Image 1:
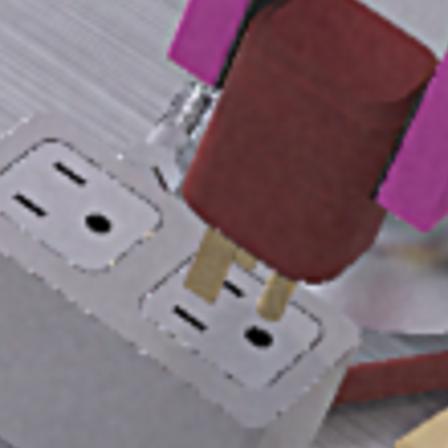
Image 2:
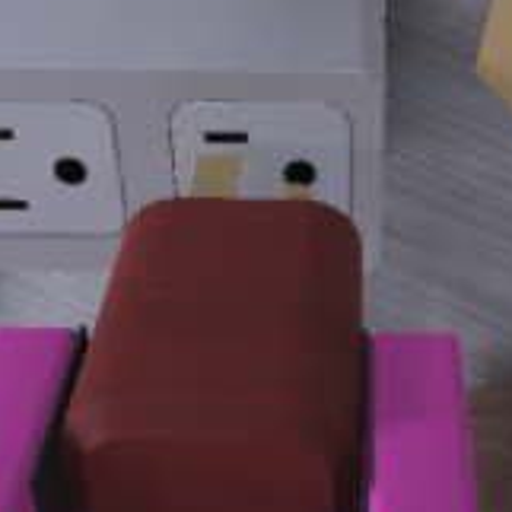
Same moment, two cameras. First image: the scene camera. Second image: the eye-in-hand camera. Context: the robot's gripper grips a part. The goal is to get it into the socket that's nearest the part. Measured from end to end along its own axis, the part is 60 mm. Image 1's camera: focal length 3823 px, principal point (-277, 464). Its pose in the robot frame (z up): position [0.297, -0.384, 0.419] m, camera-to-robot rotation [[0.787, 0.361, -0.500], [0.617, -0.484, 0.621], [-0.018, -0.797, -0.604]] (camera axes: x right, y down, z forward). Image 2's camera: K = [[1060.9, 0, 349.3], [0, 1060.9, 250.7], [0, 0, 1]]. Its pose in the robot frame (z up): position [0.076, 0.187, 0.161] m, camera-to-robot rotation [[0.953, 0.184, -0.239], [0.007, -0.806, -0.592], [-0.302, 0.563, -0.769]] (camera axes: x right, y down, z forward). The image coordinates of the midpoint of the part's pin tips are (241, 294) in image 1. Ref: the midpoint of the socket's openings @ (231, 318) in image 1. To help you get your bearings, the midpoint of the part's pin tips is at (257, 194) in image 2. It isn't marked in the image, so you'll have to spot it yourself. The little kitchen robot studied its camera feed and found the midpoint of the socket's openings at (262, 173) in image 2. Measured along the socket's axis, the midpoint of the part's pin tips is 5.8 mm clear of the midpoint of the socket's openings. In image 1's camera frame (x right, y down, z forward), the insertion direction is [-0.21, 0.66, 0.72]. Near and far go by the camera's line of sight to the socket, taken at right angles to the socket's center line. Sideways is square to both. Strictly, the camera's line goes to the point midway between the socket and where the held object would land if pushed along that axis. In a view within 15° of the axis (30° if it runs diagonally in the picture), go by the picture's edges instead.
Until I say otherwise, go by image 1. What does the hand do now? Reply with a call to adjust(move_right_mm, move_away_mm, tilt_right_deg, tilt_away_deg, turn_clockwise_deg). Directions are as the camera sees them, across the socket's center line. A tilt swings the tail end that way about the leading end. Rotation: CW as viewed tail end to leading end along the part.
adjust(0.2, 0.0, 0, 0, 0)
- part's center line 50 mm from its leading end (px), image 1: (335, 85)
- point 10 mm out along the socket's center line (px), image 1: (249, 278)
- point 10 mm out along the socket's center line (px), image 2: (256, 210)
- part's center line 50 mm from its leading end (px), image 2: (221, 438)
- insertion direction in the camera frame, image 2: [0.01, -0.59, 0.81]
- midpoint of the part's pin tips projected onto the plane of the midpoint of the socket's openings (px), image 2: (260, 173)
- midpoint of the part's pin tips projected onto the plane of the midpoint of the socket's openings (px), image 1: (231, 317)
